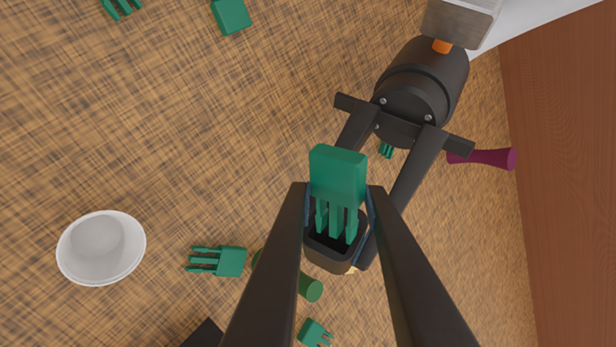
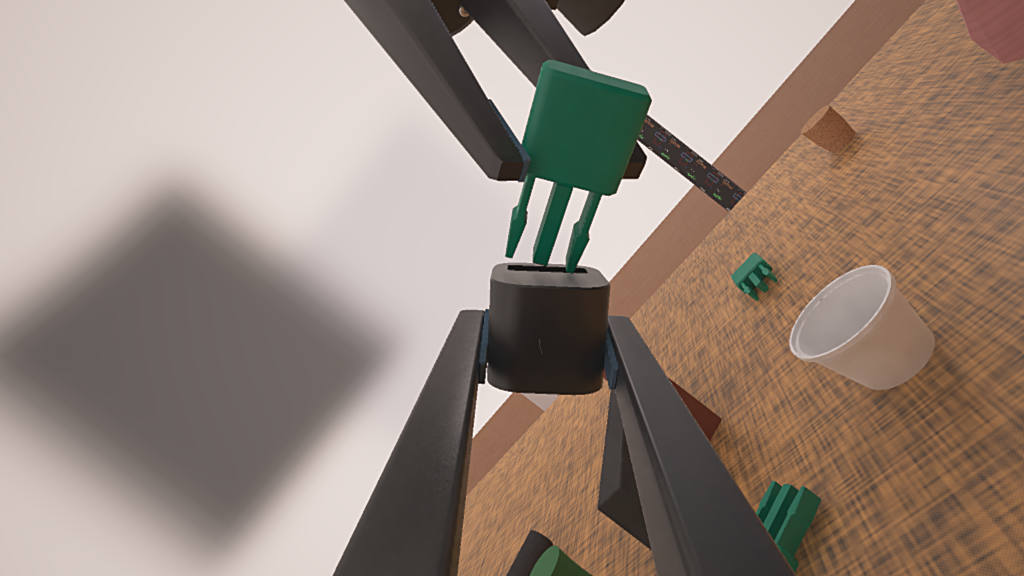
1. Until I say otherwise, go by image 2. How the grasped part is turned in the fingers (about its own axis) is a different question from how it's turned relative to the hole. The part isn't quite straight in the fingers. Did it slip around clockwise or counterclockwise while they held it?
It slipped around clockwise, 28 degrees.
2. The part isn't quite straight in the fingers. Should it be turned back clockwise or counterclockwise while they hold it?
It should be turned back counterclockwise, 28 degrees.
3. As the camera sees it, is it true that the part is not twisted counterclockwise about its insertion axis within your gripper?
Yes
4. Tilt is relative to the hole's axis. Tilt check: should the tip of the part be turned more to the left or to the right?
right
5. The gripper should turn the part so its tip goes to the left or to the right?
So the tip goes to the right.
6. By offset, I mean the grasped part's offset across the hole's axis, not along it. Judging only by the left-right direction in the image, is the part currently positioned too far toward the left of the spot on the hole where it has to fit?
Yes
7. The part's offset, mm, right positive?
-2 mm
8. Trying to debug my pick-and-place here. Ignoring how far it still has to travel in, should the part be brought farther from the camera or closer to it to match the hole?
Farther
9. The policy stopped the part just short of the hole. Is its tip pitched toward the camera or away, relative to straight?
Its tip is pitched away from the camera.
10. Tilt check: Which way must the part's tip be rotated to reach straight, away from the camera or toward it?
The tip must be rotated 22° toward the camera.
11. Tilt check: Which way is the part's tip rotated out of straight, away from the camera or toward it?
The tip is rotated 22° away from the camera.
